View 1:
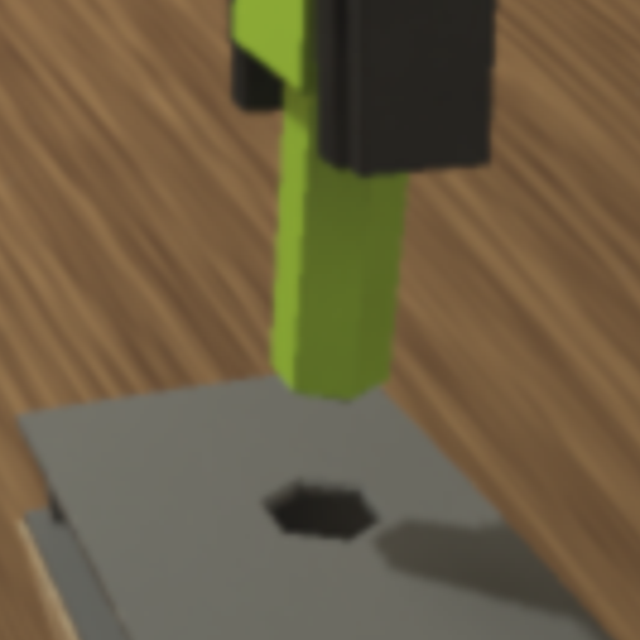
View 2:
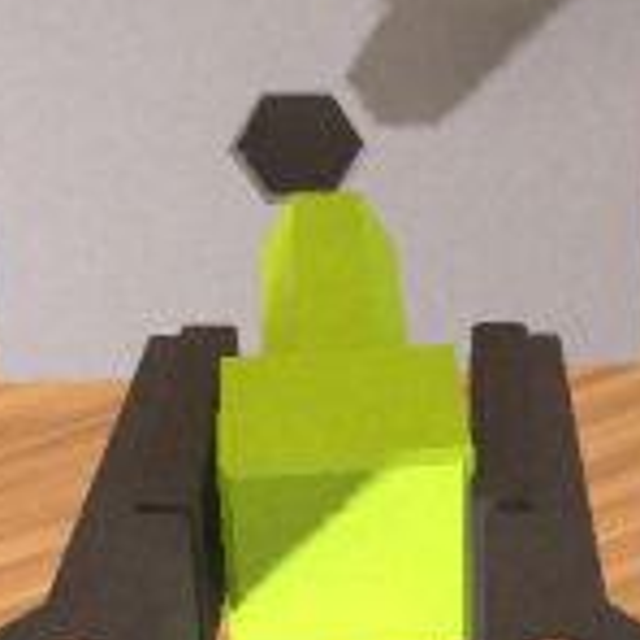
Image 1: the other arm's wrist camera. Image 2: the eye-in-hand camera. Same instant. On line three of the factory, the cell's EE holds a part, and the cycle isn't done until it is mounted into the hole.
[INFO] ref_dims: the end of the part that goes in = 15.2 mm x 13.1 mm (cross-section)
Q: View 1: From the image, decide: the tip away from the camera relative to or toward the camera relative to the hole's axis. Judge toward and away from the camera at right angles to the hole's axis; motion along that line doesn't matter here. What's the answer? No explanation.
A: toward
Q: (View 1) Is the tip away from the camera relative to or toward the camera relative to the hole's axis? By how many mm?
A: toward, 4.3 mm
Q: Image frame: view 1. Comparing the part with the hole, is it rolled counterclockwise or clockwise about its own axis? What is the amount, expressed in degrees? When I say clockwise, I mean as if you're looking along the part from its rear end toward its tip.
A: 0 degrees
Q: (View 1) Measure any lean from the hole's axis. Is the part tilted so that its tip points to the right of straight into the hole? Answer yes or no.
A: no
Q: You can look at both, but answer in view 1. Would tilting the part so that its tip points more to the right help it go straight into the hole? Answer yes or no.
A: yes
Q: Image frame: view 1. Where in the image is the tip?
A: x=329, y=377
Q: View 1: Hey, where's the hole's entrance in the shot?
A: x=324, y=508
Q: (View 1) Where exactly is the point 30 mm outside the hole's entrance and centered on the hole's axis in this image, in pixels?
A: x=331, y=306
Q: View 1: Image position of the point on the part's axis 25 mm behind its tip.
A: x=342, y=196
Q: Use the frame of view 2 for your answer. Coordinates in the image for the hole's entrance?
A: x=299, y=147
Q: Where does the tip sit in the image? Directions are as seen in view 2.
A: x=327, y=241
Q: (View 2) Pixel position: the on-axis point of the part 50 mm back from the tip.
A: x=345, y=494
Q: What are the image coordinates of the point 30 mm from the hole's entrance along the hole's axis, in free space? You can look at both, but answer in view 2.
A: x=290, y=263
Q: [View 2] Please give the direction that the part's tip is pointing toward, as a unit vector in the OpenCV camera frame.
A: [-0.11, -0.42, 0.90]
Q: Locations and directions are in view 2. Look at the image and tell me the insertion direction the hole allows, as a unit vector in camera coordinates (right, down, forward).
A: [-0.06, -0.44, 0.90]
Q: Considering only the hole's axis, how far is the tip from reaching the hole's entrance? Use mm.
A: 21.8 mm
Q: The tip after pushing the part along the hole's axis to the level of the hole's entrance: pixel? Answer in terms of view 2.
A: x=331, y=159
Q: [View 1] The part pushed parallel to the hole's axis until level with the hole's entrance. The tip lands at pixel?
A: x=323, y=523
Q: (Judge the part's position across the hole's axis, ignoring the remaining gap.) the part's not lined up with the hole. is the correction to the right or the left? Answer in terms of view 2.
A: to the left
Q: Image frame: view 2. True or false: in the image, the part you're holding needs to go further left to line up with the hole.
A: True
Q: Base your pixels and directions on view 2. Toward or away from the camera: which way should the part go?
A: Toward the camera
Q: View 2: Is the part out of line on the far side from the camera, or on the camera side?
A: On the far side from the camera, 1.3 mm.
